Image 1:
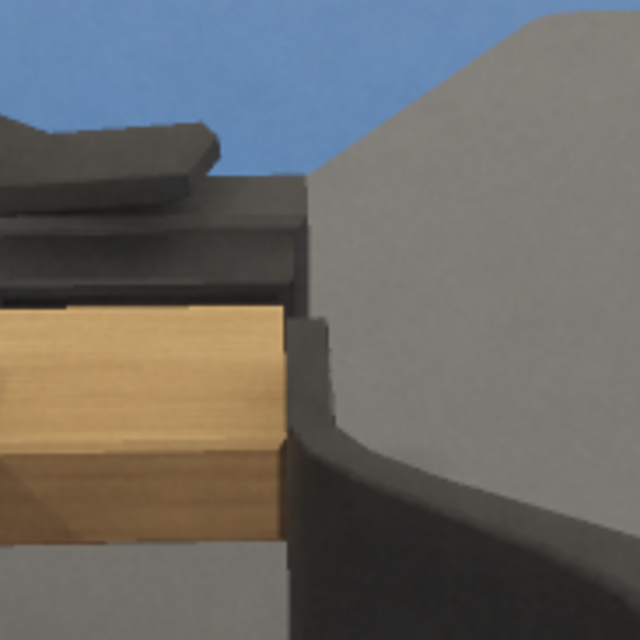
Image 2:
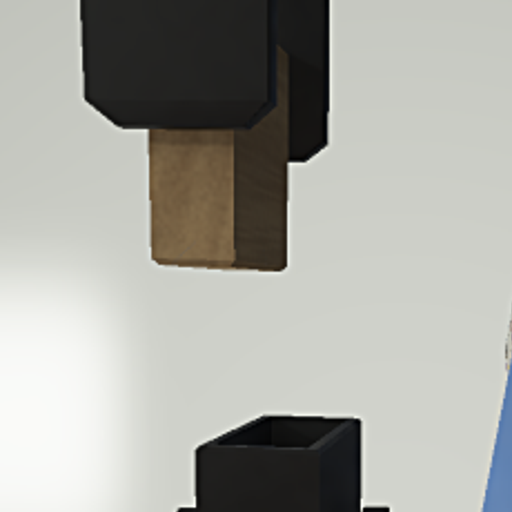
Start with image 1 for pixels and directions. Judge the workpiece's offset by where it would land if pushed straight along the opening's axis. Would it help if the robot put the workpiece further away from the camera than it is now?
Yes
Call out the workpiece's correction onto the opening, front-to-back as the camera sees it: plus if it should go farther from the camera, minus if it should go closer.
+6.6 mm
